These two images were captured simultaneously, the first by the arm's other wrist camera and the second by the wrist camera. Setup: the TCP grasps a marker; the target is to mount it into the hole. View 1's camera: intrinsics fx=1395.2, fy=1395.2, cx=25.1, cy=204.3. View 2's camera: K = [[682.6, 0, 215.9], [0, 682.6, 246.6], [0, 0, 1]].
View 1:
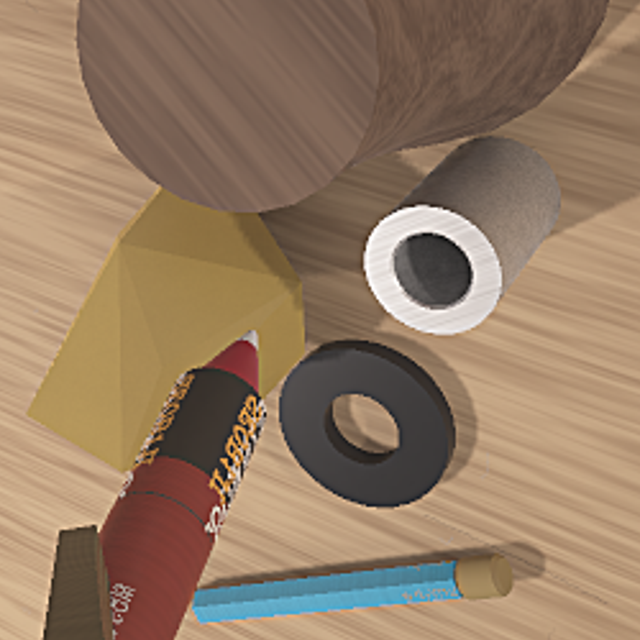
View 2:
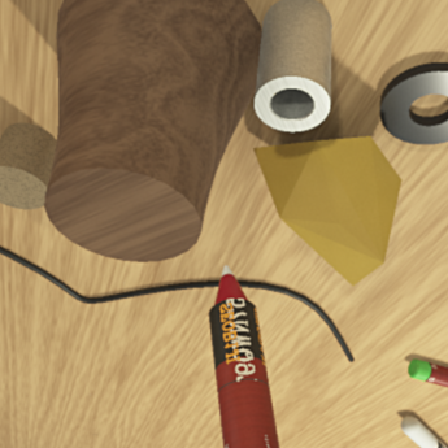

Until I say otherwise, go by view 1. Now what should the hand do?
Tilt the marker's rear end 9 degrees left and 10 degrees up in the image, pivoting on its leading end. Shift the marker 7.3 mm right and 13.9 mm down in the image. Then slide it straight in.
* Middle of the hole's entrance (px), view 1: [431, 271]
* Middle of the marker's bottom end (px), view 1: [252, 333]
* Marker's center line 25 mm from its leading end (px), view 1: [197, 452]
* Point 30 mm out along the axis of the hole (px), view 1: [368, 343]
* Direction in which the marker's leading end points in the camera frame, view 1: [0.40, -0.54, 0.74]
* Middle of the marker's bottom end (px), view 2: [226, 266]
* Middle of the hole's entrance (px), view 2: [291, 105]
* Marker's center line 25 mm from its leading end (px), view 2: [236, 342]
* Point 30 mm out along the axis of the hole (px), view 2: [286, 177]
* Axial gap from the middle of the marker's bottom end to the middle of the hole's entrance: 59.9 mm
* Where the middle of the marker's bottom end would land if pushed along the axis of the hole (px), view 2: [244, 111]
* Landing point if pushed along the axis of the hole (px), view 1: [399, 189]

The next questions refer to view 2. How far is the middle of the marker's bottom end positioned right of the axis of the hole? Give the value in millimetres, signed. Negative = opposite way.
-14.9

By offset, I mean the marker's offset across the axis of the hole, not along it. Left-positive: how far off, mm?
14.9 mm
